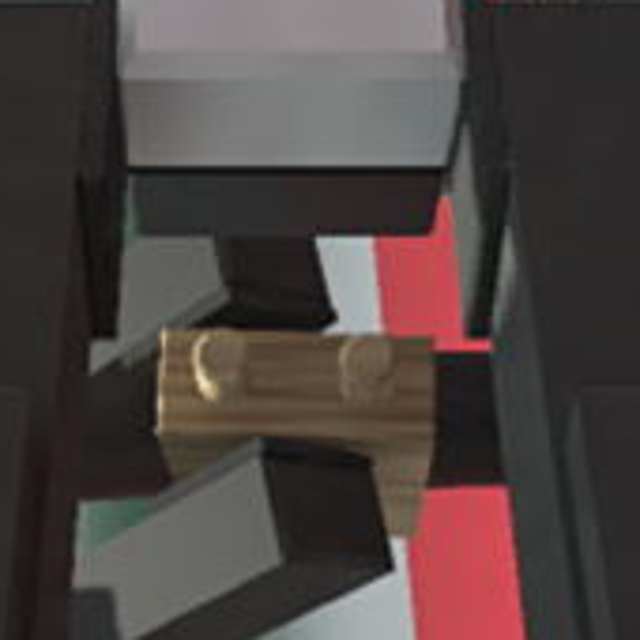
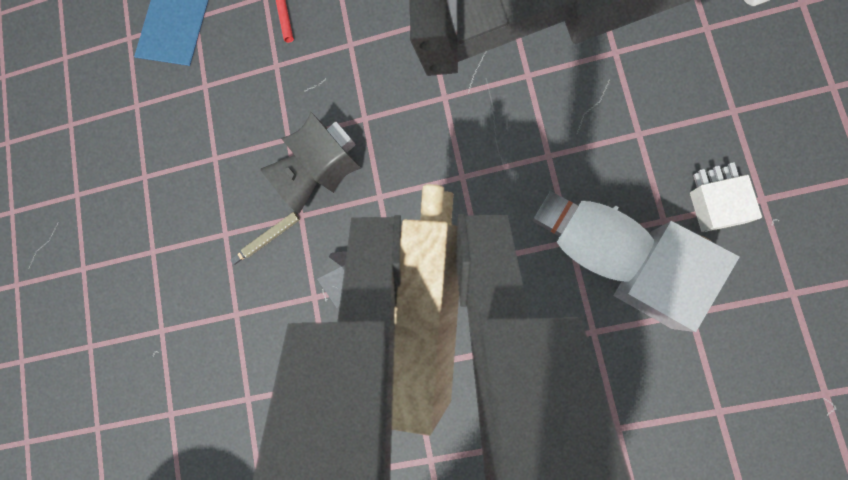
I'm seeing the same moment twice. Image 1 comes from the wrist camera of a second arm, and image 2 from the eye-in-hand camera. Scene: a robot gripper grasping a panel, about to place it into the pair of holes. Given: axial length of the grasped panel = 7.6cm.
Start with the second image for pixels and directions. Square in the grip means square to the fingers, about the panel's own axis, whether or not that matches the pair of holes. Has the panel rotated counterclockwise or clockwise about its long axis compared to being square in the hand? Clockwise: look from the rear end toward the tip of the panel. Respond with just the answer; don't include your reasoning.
Counterclockwise
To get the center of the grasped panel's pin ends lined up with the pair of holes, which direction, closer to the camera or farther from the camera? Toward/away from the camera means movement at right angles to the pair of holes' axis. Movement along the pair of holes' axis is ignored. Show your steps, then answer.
The second image: tip at (439, 189), pair of holes at (435, 57)
The first image: tip at (294, 355), pair of holes at (284, 183)
Let g be the gap along the axis, d the offset away from the second image's camera, and s the offset to the right in the second image
s ≈ 0.2 mm
In the second image it looks 41.9 mm out along the axis: 0.91 g + 0.41 d = 41.9
In the first image it looks 2.0 mm across the axis (right is positive): 0.98 d + 0.2 s = 2.0
Solving: g = 45.1 mm, d = 2.0 mm
Final answer: Closer
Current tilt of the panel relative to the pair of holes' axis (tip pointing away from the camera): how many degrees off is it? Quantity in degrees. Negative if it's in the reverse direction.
-3
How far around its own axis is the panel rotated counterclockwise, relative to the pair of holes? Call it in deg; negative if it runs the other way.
+2
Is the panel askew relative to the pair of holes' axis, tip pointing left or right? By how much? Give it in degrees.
Right, 6 deg
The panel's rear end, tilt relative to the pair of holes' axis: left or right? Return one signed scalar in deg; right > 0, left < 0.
-6
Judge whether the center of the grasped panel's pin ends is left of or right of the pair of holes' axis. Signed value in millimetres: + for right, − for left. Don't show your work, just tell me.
+0.2
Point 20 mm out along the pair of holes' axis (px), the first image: (281, 268)
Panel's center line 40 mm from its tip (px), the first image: (300, 437)
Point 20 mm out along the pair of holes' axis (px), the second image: (437, 114)
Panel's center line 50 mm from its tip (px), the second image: (428, 336)
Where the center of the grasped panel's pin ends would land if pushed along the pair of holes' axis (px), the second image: (436, 60)
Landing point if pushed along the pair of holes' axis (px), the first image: (304, 182)
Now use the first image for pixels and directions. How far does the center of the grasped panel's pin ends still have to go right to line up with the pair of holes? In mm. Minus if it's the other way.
-2.0
